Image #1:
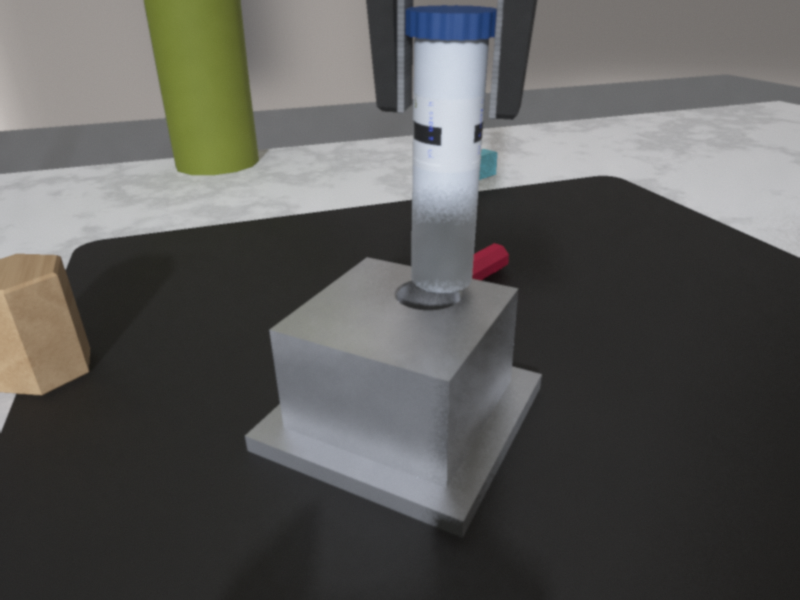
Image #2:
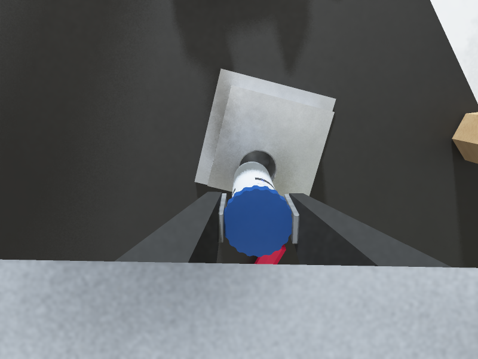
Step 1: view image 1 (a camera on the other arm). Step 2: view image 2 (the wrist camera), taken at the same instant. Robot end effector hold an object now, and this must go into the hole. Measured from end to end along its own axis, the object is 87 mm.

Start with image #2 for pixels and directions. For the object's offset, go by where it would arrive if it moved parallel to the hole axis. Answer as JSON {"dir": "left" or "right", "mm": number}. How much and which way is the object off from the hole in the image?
{"dir": "left", "mm": 3.7}

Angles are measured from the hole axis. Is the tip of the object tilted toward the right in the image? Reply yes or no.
yes

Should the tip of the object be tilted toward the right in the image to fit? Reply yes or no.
no

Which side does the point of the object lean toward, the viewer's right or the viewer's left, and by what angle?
The viewer's right, 2°

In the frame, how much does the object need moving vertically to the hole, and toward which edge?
5.3 mm, toward the top edge

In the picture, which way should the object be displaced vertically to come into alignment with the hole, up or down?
Up

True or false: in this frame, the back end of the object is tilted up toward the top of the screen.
True
